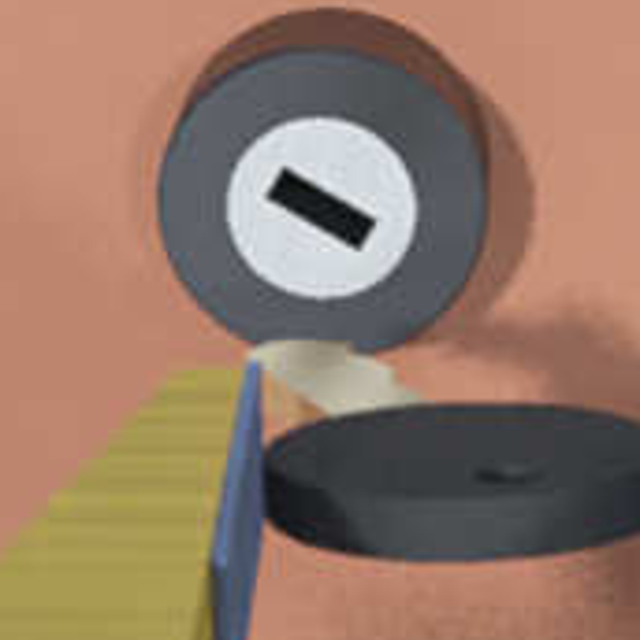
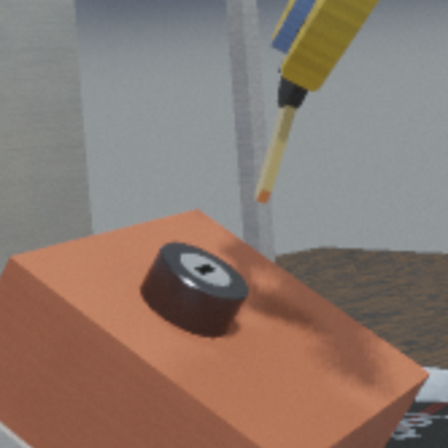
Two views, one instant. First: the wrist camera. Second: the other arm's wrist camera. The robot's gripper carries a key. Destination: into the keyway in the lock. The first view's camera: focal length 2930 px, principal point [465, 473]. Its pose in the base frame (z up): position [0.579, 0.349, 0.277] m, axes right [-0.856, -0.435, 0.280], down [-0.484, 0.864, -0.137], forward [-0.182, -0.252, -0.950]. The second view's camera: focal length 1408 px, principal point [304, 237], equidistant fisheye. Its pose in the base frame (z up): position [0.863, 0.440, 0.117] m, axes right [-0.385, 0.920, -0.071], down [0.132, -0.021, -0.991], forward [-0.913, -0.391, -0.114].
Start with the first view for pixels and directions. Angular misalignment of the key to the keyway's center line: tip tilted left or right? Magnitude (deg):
19° left
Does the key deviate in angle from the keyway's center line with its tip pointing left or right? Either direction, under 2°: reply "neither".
left
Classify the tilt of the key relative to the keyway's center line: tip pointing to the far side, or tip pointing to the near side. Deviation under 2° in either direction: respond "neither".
far side
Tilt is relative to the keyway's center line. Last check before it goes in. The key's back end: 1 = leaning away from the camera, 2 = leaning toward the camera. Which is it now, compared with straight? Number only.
2
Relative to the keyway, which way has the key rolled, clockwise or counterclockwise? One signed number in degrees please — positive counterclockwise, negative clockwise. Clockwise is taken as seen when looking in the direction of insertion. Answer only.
31
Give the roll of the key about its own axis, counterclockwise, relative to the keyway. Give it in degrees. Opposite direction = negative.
31
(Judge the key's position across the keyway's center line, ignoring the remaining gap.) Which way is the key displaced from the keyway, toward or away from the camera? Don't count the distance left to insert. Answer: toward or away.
away
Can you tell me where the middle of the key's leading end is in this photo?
[287, 359]
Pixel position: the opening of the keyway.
[321, 209]
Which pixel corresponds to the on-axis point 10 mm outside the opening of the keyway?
[312, 251]
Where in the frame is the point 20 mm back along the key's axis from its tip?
[382, 422]
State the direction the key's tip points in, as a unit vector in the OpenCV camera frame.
[-0.35, -0.23, 0.91]
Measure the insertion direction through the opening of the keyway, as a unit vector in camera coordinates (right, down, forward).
[0.02, -0.39, 0.92]
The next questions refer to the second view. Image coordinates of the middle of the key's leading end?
[260, 202]
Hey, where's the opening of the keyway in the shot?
[205, 269]
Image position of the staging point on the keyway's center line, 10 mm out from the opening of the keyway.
[223, 235]
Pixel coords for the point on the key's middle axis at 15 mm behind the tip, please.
[277, 142]
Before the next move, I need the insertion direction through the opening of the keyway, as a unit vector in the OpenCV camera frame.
[-0.47, 0.82, 0.32]
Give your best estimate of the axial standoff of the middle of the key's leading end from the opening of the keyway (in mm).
22
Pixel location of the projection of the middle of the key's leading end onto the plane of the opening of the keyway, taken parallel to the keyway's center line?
[218, 276]
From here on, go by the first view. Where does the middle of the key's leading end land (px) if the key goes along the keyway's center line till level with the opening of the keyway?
[310, 255]
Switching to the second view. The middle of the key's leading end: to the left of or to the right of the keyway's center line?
right
